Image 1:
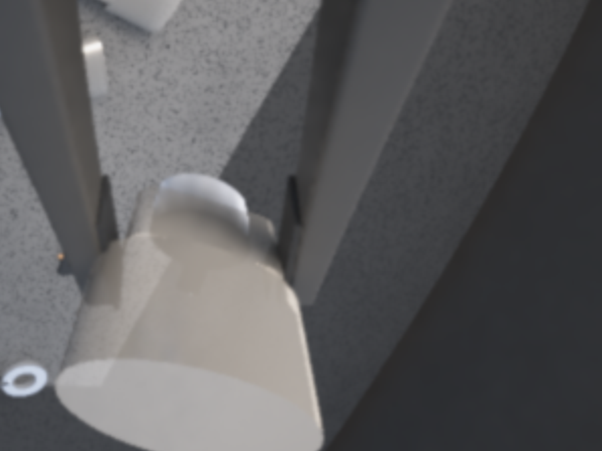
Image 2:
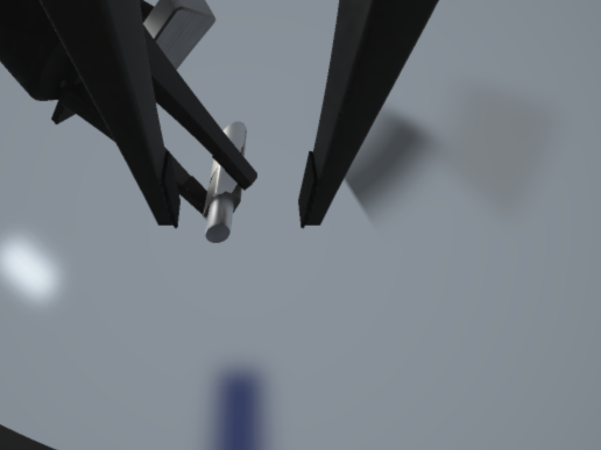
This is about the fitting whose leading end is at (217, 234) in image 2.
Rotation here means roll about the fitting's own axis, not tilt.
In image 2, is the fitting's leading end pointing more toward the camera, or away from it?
Toward

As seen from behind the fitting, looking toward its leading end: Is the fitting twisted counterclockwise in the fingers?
No

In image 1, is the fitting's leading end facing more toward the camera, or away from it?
Away
